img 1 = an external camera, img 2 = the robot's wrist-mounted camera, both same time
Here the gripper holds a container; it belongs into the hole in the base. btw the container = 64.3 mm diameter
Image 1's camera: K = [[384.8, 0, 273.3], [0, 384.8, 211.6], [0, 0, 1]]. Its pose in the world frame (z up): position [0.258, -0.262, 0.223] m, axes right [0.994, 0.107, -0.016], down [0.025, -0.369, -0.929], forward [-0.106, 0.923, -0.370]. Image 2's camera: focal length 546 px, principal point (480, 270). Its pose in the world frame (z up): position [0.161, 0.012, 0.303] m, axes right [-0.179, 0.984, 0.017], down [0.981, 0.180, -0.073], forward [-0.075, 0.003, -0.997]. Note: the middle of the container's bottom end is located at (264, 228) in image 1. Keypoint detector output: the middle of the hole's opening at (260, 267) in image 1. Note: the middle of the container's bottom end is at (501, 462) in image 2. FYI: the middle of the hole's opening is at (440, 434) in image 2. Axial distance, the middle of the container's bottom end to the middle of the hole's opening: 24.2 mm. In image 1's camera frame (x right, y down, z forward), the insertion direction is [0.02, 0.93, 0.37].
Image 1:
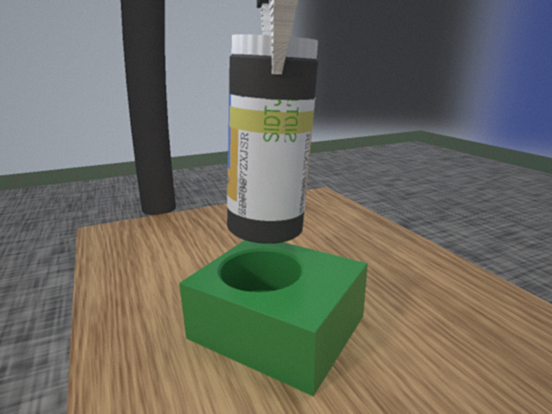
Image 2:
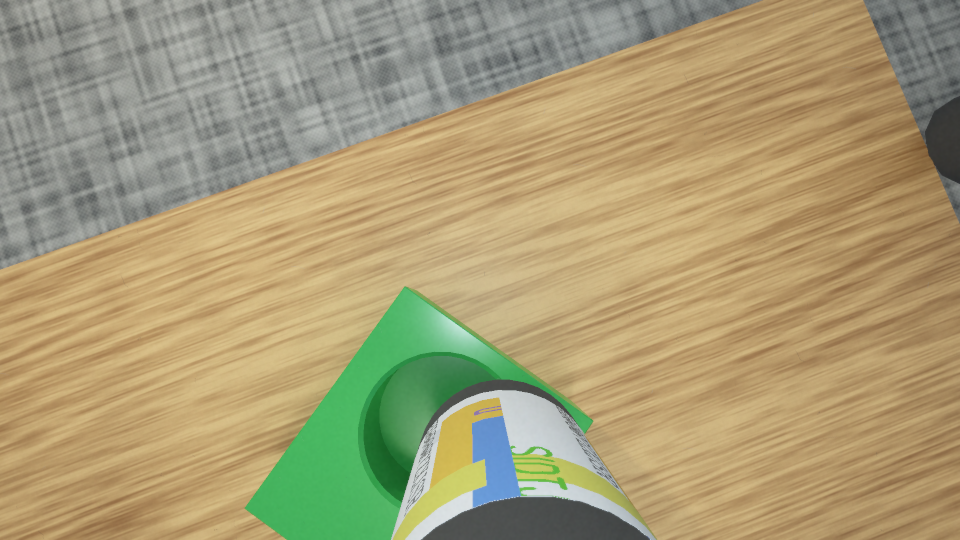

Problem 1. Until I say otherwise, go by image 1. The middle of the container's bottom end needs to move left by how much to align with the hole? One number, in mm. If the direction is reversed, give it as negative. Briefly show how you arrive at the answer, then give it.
Leading end at (264, 228), hole at (260, 267)
Gap along the axis ≈ 24.2 mm
Pushed straight in, it lands at (265, 253)
Its miss has a component of 5.1 px right
Scale that way ≈ 1.19 px/mm
Offset = 5.1 / 1.19 = 4.3 mm
Final answer: 4.3
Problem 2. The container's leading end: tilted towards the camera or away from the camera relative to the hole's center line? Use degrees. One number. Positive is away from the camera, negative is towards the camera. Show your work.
If it were straight, the container would be seen about 66° from end-on
It's seen about 66° from end-on
Its back end leans 66 - 66 = 0°
Final answer: 0
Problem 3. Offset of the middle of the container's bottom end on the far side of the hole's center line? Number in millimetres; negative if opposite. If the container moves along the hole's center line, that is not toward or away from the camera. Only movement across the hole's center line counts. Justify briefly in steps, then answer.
Image 1: leading end at (264, 228), hole at (260, 267)
Image 2: leading end at (501, 462), hole at (440, 434)
Let g be the gap along the axis, d the offset away from image 1's camera, and s the offset to the right in image 1
s ≈ 4.3 mm
In image 1 it looks 33.4 mm out along the axis: 0.87 g + 0.5 d = 33.4
In image 2 it looks 25.3 mm across the axis (right is positive): 0.98 d + 0.2 s = 25.3
Solving: g = 24.1 mm, d = 24.9 mm
Final answer: 24.9
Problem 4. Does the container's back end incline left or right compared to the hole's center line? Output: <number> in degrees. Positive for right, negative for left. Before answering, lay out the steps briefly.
Leading end at (264, 228)
50 mm back along its center line: (268, 171)
If it were straight, that would be at (263, 171)
The difference has a component of 4.6 px right
At about 1.25 px/mm, that's 4.6 / 1.25 = 3.7 mm
Its back end leans asin(3.7 / 50) = 4° that way, so its leading end points left
Final answer: 4
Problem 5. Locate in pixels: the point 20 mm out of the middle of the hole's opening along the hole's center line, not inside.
(260, 245)
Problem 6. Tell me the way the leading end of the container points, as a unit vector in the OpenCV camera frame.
[-0.06, 0.93, 0.36]
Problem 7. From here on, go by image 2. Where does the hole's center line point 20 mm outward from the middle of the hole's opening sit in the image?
(437, 446)
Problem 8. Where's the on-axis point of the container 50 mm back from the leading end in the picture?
(511, 523)
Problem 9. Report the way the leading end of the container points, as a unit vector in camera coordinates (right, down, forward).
[-0.02, 0.00, 1.00]
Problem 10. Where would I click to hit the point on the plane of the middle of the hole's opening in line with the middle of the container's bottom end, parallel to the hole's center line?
(498, 446)
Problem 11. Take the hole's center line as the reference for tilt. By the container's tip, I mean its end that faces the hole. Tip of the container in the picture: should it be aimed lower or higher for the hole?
lower
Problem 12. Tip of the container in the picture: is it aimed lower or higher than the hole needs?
higher
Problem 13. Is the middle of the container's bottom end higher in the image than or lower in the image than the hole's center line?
Lower
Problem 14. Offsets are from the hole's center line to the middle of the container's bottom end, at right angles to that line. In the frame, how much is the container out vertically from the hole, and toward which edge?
5.1 mm, toward the bottom edge
